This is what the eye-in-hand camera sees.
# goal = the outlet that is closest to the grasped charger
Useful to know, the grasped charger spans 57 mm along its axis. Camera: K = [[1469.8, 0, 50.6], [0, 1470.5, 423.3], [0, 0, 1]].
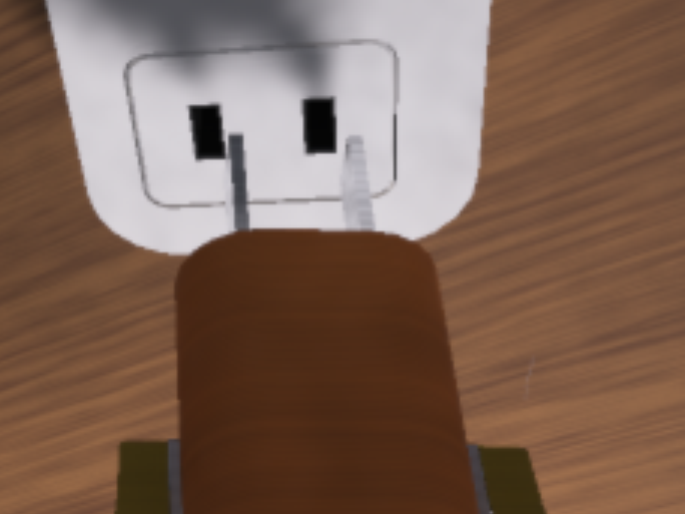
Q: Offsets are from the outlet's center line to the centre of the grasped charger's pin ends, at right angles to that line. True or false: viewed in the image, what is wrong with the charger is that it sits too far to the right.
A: True
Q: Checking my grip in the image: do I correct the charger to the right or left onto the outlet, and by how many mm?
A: Left, 3.2 mm
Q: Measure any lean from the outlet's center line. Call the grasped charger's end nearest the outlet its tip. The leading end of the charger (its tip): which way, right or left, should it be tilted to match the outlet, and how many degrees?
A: Right, 5°
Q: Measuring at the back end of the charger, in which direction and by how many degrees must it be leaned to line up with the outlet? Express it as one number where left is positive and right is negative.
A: +5°
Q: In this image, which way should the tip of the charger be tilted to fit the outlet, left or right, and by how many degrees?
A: Right, 5 degrees
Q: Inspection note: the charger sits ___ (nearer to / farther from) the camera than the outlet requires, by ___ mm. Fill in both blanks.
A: Nearer to, 3.7 mm
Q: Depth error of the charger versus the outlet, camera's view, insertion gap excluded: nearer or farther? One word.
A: nearer
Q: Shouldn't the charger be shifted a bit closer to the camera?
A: No
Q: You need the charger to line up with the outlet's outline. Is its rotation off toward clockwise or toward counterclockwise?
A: It's off toward clockwise.
